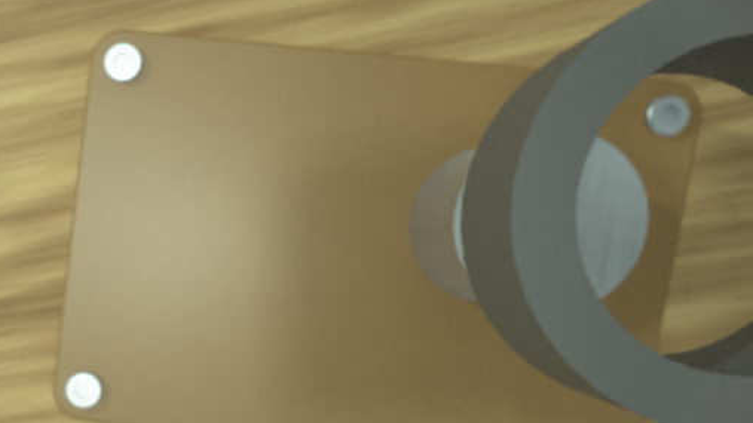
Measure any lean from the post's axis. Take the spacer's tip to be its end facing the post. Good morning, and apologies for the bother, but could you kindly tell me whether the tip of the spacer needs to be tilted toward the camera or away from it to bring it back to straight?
Toward
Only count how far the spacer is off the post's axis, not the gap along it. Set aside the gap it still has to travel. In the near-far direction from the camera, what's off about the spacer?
It's too near the camera.
